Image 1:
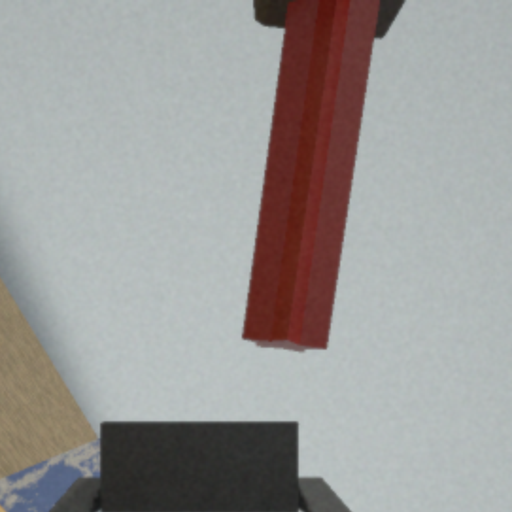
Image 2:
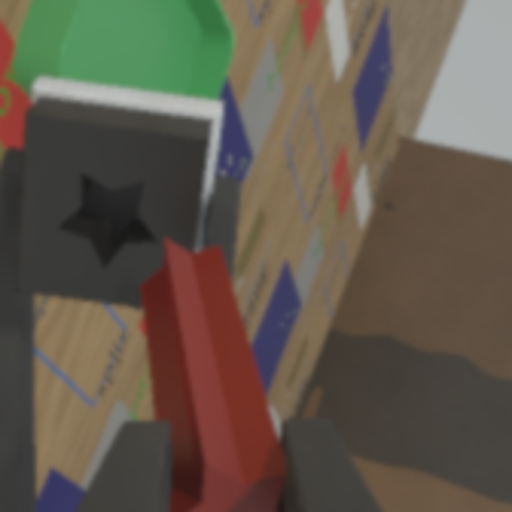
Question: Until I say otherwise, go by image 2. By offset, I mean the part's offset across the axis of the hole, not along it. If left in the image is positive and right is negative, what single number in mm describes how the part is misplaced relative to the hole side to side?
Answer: -15.3 mm
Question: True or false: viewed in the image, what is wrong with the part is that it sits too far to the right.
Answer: True
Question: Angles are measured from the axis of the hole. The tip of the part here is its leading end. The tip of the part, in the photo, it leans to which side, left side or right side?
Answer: left
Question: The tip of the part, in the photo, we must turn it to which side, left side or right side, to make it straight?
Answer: right
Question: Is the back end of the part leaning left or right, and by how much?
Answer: Right, 7.8°
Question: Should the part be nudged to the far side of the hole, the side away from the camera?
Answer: No
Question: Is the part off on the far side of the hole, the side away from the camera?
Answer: Yes
